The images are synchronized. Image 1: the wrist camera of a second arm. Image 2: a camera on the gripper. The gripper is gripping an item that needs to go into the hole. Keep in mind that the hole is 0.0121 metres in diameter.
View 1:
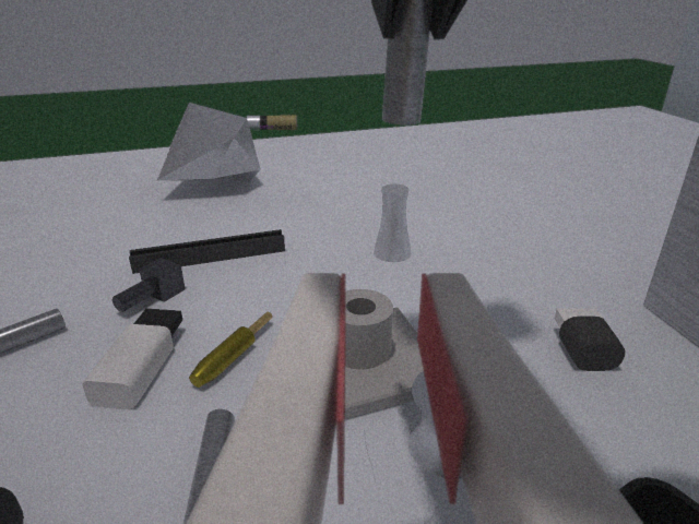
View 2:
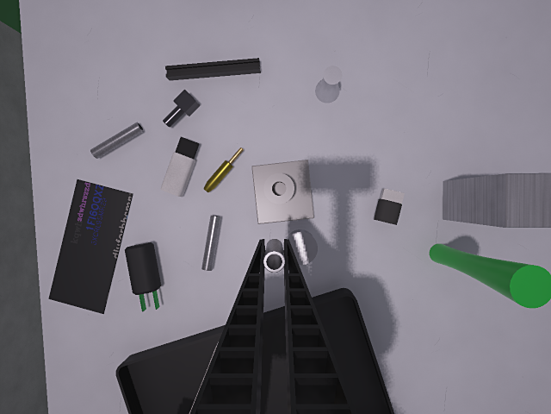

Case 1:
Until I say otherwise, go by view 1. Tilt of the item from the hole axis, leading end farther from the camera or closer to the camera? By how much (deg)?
1° closer
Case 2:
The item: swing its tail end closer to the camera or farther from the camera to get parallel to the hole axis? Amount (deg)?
1° closer
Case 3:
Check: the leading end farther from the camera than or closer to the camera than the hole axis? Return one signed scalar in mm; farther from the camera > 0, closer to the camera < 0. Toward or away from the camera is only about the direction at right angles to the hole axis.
-36.1
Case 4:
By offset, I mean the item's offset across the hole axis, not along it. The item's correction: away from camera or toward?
Away from the camera.
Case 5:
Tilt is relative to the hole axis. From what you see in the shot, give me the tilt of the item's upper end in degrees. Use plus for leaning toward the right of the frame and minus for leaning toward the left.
2°
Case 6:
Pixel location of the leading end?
(401, 119)
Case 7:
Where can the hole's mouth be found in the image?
(360, 306)
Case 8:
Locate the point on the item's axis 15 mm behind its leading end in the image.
(406, 59)
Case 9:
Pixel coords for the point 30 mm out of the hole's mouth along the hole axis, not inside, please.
(361, 239)
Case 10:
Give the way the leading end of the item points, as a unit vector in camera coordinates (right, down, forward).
[-0.04, 0.87, 0.48]
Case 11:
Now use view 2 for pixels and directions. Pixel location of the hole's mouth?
(279, 188)
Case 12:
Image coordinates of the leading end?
(274, 247)
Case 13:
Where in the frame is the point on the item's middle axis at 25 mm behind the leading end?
(274, 253)
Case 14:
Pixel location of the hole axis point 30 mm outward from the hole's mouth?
(277, 187)
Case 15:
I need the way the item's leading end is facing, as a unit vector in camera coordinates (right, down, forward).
[0.00, -0.02, 1.00]
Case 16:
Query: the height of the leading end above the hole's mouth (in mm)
84.0
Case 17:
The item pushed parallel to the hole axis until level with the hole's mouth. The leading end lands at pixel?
(279, 233)
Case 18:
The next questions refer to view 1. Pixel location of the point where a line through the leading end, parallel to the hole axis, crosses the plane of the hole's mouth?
(389, 367)
